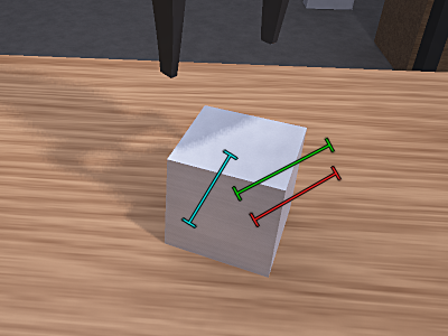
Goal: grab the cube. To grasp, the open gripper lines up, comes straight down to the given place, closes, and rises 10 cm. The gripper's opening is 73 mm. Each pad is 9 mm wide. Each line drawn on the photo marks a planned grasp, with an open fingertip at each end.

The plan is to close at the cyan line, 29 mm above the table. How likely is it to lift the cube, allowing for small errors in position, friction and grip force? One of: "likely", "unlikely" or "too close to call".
likely
